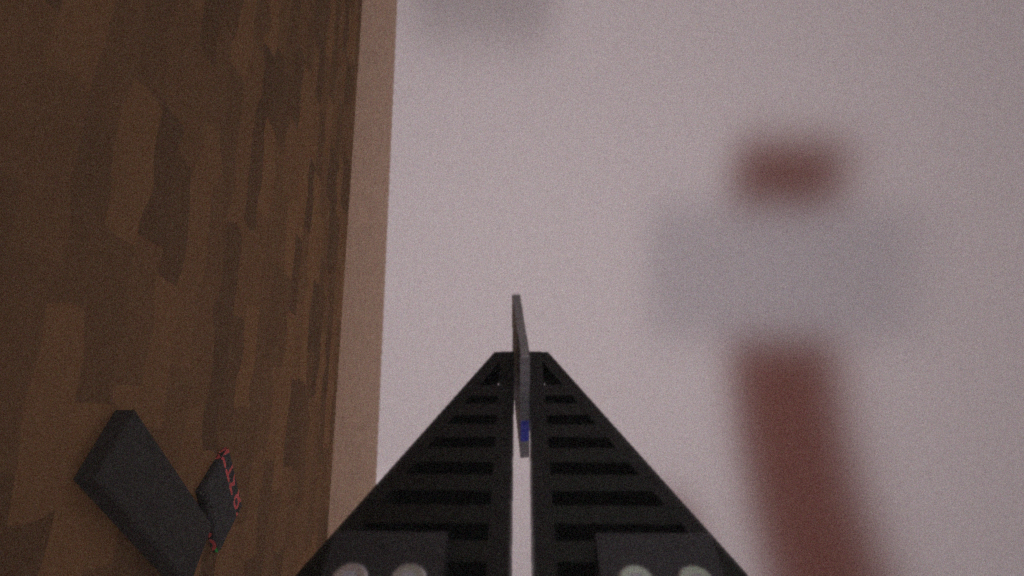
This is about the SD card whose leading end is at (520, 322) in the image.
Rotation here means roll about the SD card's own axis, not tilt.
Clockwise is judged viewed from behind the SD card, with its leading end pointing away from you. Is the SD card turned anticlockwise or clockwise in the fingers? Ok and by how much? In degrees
5 degrees clockwise
